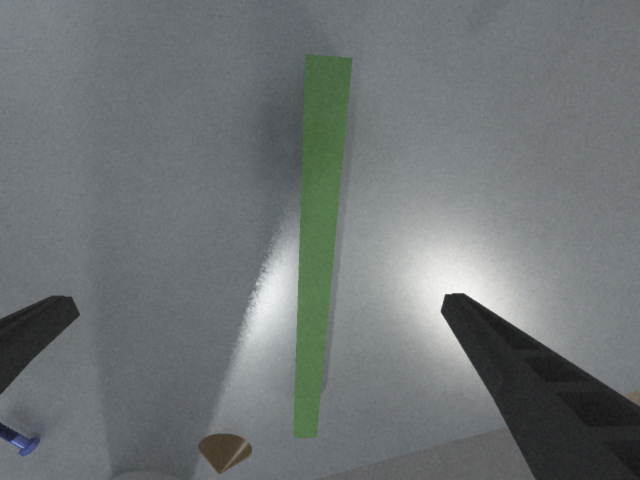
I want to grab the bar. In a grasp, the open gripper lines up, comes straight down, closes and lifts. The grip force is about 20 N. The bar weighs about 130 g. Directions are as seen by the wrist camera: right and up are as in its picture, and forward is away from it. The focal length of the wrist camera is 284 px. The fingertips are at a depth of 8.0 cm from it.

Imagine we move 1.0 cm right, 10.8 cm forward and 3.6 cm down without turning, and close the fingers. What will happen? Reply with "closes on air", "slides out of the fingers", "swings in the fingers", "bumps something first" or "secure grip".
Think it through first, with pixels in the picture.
Open fingertips: (233, 321) and (387, 320)
Their height above the table: 1.6 cm
Way in: clear.
The fingers overlap it by 1.4 cm from their tips.
Width at the pads: 1.8 cm
Once gripped, the pads press on it head-on.
Weight: about 130 g
Center of mass: (312, 295), 2.1 cm horizontally from the middle of where it's gripped
The pads can hold that.
Answer: secure grip

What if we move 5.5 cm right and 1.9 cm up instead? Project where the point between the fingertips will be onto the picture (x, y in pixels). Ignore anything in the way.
(456, 237)

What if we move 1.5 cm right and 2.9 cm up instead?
(317, 199)

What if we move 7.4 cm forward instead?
(290, 273)

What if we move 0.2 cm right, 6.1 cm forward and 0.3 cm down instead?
(291, 281)
